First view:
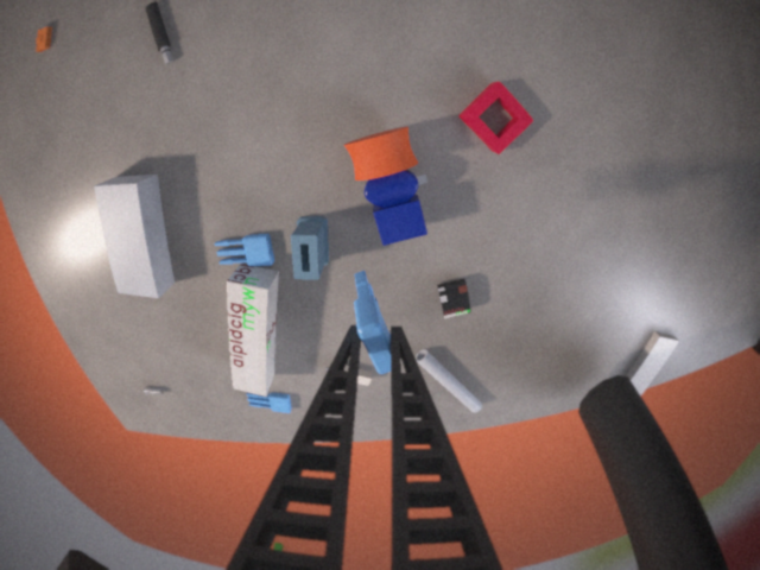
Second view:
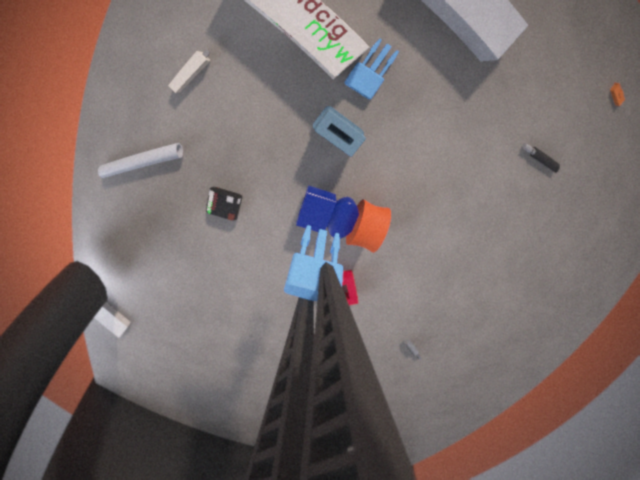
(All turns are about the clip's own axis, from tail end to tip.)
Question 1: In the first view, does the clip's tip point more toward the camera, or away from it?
away

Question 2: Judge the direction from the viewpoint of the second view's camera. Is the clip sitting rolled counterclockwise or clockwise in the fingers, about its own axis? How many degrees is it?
counterclockwise, 21°

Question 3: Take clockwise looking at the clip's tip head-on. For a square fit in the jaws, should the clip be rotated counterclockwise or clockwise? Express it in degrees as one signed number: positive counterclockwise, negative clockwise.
21
